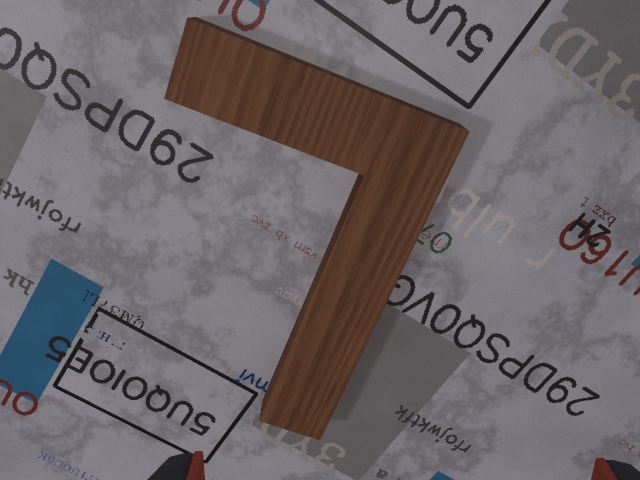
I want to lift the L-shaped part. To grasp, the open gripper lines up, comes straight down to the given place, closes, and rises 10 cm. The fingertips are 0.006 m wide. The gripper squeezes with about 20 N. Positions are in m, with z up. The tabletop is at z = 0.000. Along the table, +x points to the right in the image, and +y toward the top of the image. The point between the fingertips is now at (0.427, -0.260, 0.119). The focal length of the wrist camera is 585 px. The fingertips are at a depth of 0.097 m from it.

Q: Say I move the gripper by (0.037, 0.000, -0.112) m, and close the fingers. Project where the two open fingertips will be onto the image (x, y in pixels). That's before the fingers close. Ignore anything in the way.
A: (376, 229) and (562, 232)

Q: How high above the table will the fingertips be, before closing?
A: 0.007 m

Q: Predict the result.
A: A finger hits the L-shaped part on the way in.

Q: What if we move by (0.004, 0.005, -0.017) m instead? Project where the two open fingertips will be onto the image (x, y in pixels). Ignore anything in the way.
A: (242, 379) and (582, 385)

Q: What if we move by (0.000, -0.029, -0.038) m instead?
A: (242, 445) and (505, 450)
